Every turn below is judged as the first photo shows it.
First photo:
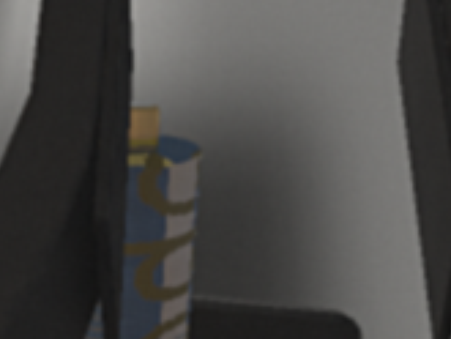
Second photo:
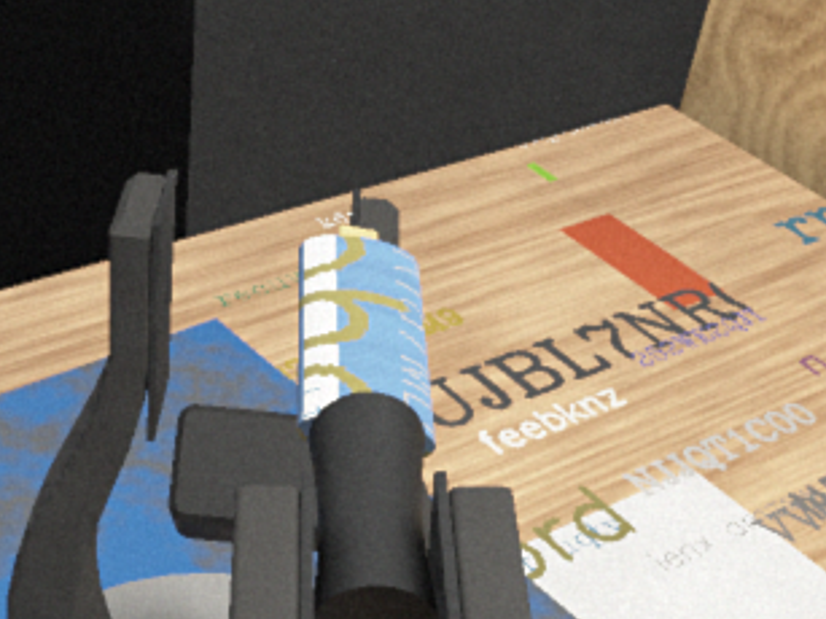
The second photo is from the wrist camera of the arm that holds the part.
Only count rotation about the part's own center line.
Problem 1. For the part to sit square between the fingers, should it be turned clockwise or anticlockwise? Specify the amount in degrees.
Clockwise, 11°
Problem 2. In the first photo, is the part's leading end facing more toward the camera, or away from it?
Toward
